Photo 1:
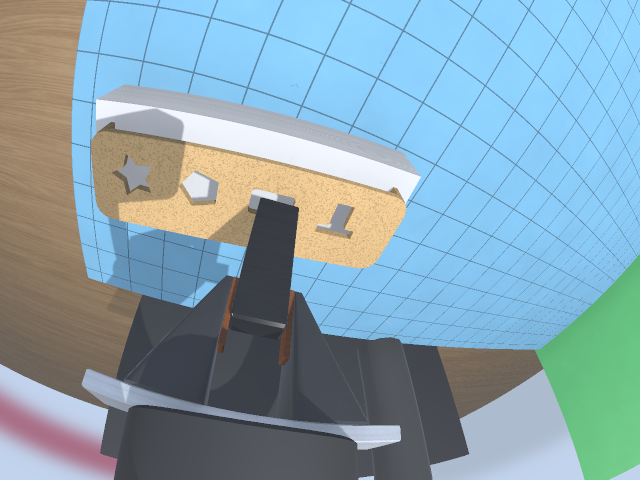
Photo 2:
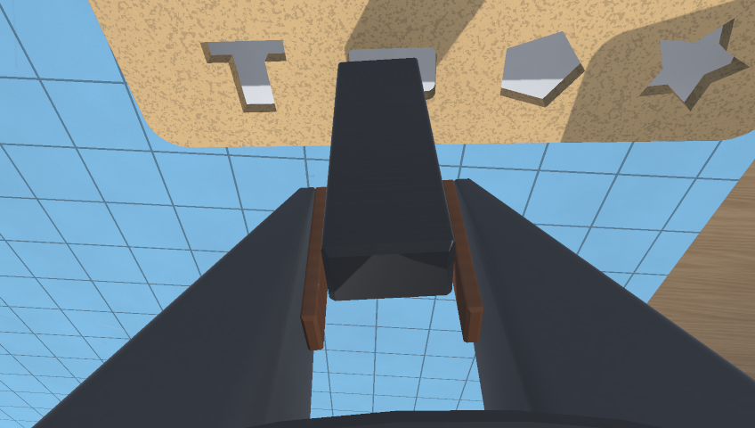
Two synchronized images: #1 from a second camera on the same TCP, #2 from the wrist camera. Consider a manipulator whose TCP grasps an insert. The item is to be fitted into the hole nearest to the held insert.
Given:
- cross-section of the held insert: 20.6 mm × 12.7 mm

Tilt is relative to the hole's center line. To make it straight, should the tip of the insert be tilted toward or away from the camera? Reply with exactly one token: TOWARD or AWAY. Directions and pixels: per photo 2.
TOWARD
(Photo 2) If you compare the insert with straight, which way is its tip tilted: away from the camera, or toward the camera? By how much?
Away from the camera, 6 degrees
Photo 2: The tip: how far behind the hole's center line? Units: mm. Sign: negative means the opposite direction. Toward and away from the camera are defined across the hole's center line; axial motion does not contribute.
0.3
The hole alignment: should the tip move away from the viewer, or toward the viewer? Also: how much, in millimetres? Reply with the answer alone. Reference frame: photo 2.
0.3 mm toward
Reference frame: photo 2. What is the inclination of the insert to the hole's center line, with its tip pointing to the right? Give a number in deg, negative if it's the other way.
-4
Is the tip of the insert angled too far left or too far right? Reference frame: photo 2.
Too far left
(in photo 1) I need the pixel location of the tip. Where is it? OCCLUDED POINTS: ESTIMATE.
(277, 209)
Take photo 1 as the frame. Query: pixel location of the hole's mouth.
(271, 205)
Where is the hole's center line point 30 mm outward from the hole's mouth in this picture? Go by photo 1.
(268, 242)
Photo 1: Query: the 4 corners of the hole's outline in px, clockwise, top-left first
(252, 188), (296, 198), (288, 221), (246, 212)
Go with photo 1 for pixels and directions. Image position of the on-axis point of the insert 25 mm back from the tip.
(270, 243)
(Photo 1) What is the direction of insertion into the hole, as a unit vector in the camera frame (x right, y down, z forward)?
[-0.08, -0.65, 0.75]
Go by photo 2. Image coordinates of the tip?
(378, 80)
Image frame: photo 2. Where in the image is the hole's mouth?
(392, 75)
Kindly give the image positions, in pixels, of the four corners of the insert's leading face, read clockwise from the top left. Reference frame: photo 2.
(342, 63), (413, 59), (413, 97), (345, 101)
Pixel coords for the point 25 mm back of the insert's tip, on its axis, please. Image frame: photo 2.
(381, 130)
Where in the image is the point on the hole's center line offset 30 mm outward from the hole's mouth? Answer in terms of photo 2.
(388, 144)
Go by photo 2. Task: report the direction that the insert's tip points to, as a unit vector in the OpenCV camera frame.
[-0.02, -0.65, 0.76]
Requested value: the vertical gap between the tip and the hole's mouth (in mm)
2.7
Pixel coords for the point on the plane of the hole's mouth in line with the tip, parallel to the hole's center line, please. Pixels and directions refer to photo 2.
(379, 75)
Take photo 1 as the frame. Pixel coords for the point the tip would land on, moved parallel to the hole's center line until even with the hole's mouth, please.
(277, 206)
